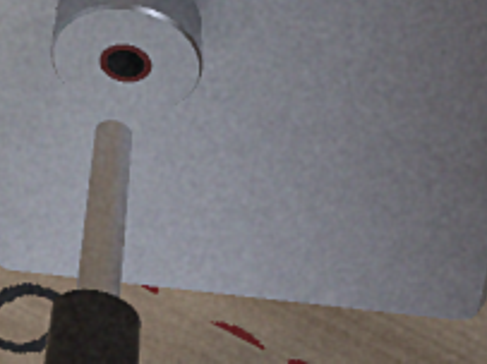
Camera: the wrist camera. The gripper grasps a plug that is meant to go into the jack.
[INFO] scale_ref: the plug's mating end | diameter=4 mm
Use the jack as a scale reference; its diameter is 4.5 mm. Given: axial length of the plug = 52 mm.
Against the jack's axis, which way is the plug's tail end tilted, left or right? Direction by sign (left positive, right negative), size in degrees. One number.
0.9
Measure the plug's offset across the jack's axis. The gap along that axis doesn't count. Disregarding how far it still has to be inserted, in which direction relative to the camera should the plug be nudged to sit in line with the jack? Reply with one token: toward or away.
away
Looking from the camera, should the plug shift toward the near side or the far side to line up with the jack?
Far side
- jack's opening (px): (125, 63)
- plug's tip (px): (114, 128)
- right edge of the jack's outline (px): (144, 65)
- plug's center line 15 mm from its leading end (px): (99, 280)
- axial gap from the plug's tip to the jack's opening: 9.2 mm
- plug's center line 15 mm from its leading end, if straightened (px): (102, 280)
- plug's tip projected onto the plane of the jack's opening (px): (120, 55)
